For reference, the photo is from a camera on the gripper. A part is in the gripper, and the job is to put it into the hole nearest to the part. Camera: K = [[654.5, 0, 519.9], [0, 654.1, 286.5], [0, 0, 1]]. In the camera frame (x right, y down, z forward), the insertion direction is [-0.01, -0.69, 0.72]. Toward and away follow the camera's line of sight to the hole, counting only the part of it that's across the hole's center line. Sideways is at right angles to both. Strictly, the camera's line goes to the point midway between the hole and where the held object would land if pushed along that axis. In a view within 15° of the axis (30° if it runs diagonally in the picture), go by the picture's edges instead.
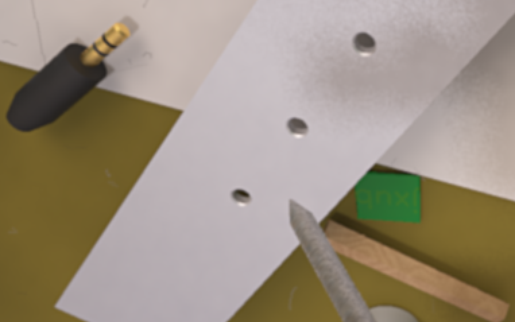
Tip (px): [290, 200]
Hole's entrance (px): [364, 44]
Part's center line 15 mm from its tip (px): [325, 261]
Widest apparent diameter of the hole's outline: 22 px
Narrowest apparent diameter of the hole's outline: 19 px
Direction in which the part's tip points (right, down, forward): [-0.52, -0.62, 0.59]
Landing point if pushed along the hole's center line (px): [353, 44]
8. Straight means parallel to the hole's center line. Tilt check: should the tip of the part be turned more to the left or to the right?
right
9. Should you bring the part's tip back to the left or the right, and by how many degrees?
The right, 27°
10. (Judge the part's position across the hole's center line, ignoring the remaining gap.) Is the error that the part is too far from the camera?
Yes
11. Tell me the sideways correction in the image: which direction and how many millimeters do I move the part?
Right, 2 mm
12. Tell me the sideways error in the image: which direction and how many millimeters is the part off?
Left, 2 mm
